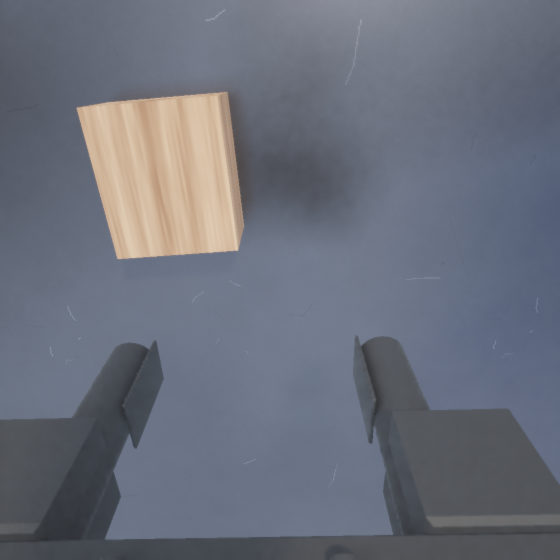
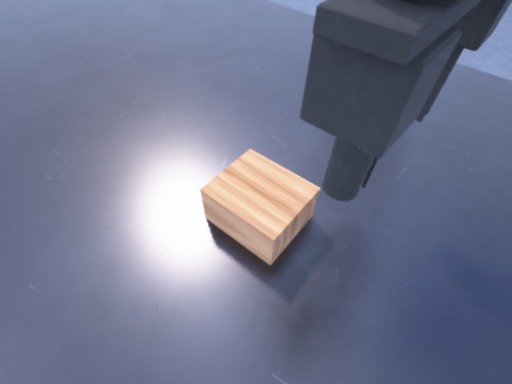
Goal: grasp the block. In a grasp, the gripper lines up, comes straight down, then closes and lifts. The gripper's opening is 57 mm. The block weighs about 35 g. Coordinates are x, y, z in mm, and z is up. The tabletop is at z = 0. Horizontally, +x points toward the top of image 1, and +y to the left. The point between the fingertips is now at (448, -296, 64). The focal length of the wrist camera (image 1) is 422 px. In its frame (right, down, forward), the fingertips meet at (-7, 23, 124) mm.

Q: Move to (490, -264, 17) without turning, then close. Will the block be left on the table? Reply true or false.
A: false
